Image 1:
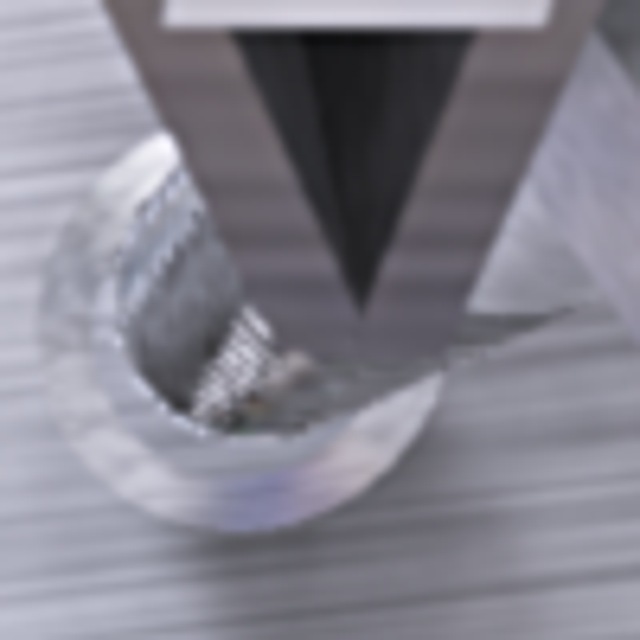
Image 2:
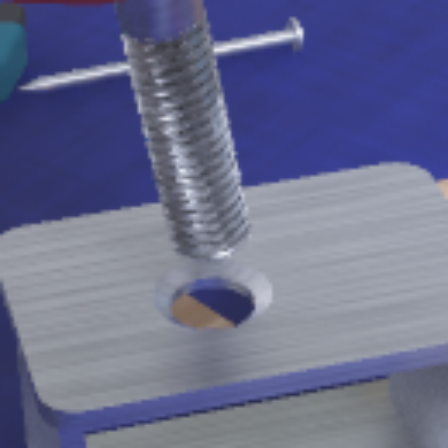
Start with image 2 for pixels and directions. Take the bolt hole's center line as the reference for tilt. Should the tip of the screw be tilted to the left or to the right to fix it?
The tip should be tilted to the left.
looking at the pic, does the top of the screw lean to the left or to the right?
left
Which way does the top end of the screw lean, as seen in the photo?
Left
